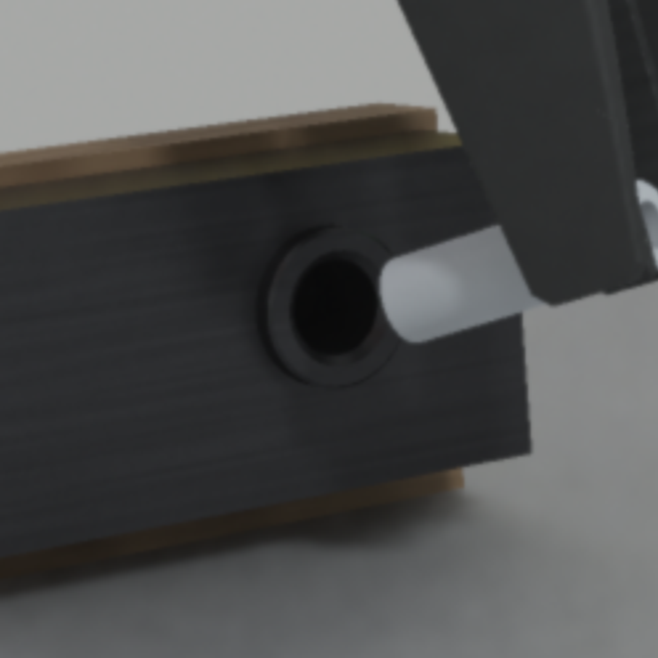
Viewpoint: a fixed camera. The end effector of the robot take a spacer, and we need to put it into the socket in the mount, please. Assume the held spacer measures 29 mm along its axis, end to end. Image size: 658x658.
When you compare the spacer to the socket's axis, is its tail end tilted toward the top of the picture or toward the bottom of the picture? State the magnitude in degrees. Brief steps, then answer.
Leading end at (407, 300)
20 mm back along its center line: (571, 249)
If it were straight, that would be at (515, 321)
The difference has a component of 82.2 px toward the top of the picture
At about 10.42 px/mm, that's 82.2 / 10.42 = 7.9 mm
Its tail end leans asin(7.9 / 20) = 23° that way, so its leading end points toward the bottom of the picture
=> Up, 23 degrees
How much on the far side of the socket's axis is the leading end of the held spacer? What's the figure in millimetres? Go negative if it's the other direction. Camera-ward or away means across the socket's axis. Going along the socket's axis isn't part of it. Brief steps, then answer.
Leading end at (407, 300), socket at (340, 308)
Gap along the axis ≈ 16.3 mm
Pushed straight in, it lands at (326, 284)
Its miss has a component of 17.9 px nearer to the camera
Scale that way ≈ 8.24 px/mm
Offset = 17.9 / 8.24 = 2.2 mm
=> -2.2
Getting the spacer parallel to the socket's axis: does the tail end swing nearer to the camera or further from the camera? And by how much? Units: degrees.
Nearer, 22 degrees
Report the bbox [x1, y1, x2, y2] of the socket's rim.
[298, 259, 382, 356]
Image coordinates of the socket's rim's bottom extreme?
(331, 356)
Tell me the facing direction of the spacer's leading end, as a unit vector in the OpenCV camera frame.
[-0.78, 0.29, 0.56]
